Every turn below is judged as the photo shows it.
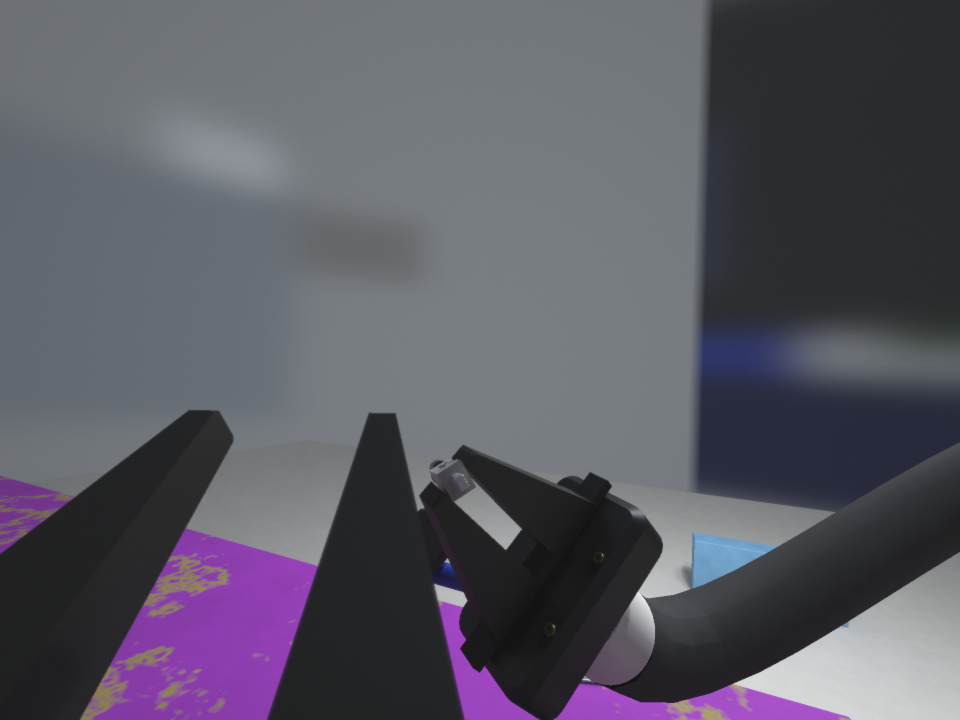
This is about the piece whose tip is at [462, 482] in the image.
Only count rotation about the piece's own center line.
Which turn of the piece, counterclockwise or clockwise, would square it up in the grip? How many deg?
counterclockwise, 17 deg
